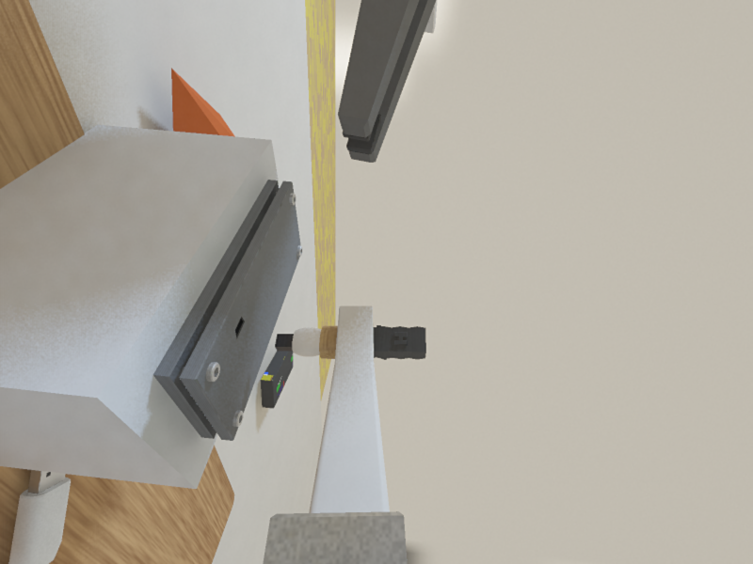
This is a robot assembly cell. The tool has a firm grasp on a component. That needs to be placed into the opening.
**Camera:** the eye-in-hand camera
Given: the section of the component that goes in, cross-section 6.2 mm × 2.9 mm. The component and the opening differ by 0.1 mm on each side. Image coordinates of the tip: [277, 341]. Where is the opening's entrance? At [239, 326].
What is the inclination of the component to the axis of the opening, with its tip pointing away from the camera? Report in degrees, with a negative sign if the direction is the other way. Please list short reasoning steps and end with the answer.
If it were straight, the component would be seen about 74° from end-on
It's seen about 69° from end-on
Its tail end leans 74 - 69 = 5° toward the camera, so its tip points away from the camera
Answer: 5

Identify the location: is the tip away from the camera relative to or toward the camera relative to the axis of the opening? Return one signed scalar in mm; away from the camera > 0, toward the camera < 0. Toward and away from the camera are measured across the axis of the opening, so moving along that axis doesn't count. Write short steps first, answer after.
Tip at [277, 341], opening at [239, 326]
Gap along the axis ≈ 8.4 mm
Pushed straight in, it lands at [254, 339]
Its miss has a component of 16.6 px away from the camera
Scale that way ≈ 1.06 px/mm
Offset = 16.6 / 1.06 = 15.7 mm
Answer: 15.7

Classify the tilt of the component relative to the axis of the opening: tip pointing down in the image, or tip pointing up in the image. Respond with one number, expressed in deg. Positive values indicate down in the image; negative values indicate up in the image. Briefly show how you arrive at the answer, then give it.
Tip at [277, 341]
50 mm back along its center line: [414, 343]
If it were straight, that would be at [413, 355]
The difference has a component of 12.5 px up in the image
At about 2.84 px/mm, that's 12.5 / 2.84 = 4.4 mm
Its tail end leans asin(4.4 / 50) = 5° that way, so its tip points down in the image
Answer: 5
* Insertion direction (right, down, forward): [-0.99, -0.10, 0.03]
